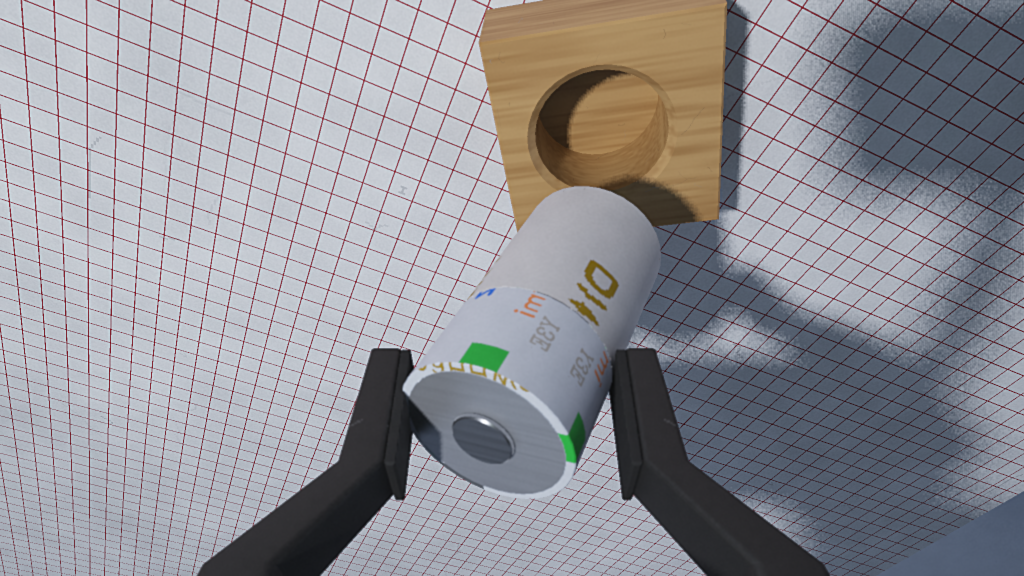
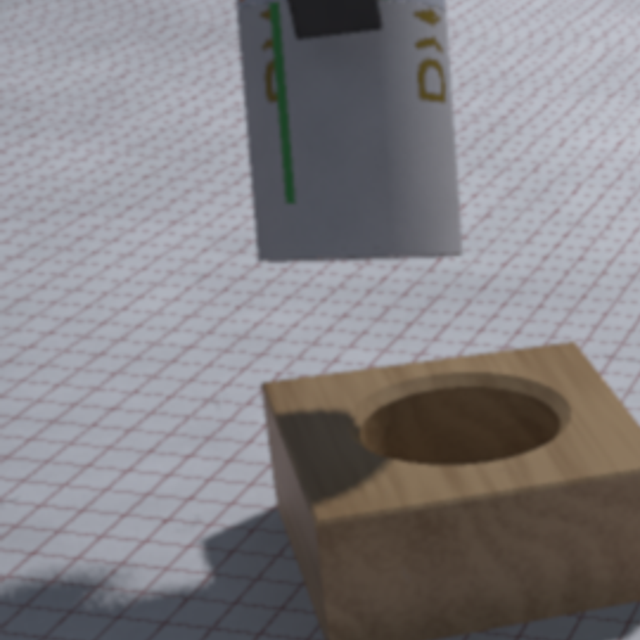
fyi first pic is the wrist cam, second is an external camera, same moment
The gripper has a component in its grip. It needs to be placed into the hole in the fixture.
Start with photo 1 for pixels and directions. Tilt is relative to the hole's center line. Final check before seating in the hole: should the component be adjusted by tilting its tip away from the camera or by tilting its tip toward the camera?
It should be adjusted by tilting its tip 5° toward the camera.

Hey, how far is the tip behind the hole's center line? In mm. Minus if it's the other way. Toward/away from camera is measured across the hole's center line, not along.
13.3

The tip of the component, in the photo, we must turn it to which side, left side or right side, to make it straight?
left

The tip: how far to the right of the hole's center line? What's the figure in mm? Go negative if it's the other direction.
-4.9

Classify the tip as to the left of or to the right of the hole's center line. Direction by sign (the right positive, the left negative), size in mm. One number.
-4.9
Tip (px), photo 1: (592, 247)
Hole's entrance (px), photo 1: (601, 138)
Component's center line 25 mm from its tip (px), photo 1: (556, 310)
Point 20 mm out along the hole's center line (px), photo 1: (606, 178)
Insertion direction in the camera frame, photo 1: [0.04, -0.65, 0.76]
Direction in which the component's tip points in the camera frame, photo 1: [0.39, -0.59, 0.71]
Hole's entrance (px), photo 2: (460, 416)
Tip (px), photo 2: (361, 259)
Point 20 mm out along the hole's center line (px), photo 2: (452, 309)
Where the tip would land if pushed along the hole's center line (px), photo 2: (377, 415)
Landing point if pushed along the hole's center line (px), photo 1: (587, 185)
